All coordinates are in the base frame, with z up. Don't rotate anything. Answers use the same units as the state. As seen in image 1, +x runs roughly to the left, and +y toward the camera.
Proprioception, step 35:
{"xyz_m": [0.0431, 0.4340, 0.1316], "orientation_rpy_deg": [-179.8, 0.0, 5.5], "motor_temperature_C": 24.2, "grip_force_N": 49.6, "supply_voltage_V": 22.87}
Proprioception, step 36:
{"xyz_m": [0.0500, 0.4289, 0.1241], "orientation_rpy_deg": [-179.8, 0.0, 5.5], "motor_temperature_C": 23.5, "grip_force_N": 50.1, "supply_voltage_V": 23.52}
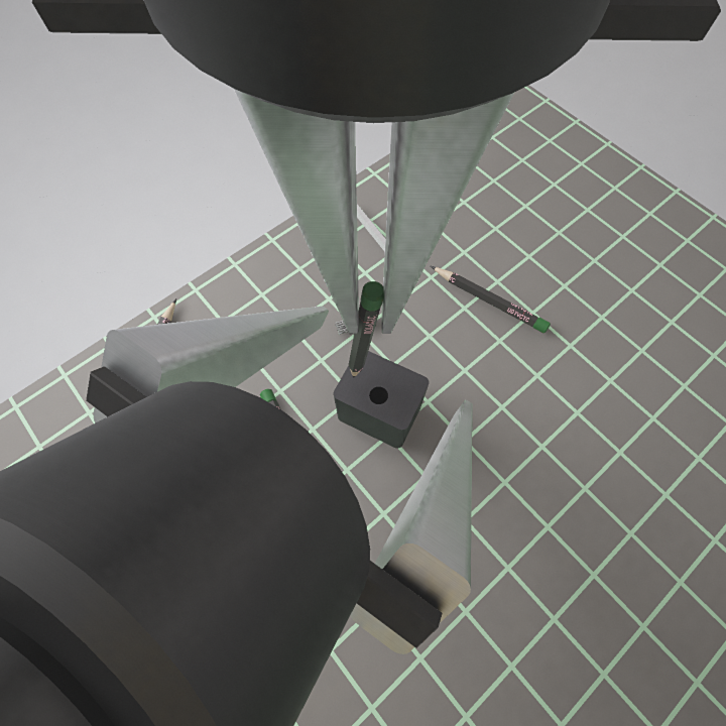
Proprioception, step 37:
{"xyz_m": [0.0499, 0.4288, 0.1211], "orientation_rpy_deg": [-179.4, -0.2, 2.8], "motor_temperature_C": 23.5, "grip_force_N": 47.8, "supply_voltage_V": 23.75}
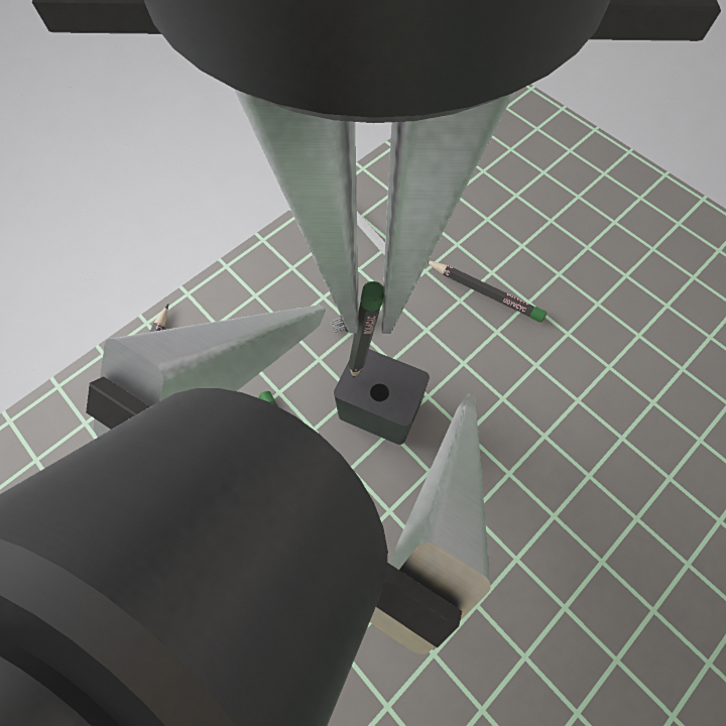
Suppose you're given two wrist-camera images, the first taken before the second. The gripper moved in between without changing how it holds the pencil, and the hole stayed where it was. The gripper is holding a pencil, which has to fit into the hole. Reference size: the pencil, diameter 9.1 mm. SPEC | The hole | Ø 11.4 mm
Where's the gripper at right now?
[0.0499, 0.4288, 0.1211]
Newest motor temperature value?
23.5 C
